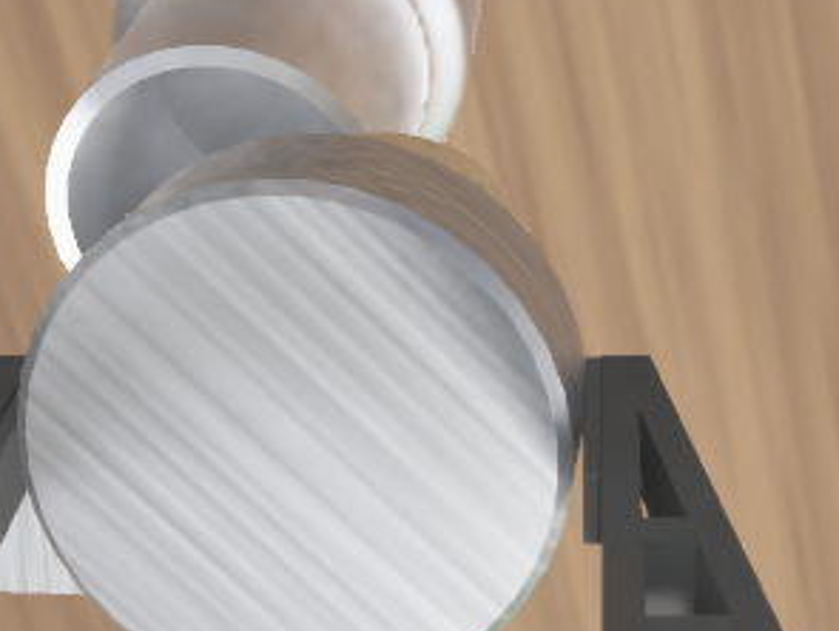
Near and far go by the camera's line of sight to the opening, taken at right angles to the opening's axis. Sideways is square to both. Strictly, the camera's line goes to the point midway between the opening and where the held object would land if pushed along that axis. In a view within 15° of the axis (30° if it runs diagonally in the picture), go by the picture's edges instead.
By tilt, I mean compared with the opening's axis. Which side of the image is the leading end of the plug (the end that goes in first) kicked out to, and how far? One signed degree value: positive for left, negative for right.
-6.1°
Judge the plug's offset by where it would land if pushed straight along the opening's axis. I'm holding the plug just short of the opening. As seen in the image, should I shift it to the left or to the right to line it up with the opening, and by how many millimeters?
To the left, 17.6 mm
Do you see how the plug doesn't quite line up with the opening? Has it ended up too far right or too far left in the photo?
It's ended up too far right.
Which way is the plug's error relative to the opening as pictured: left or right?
Right
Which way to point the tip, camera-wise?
Toward the camera.
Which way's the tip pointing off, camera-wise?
Away from the camera.
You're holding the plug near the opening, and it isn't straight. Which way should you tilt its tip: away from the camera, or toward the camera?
toward
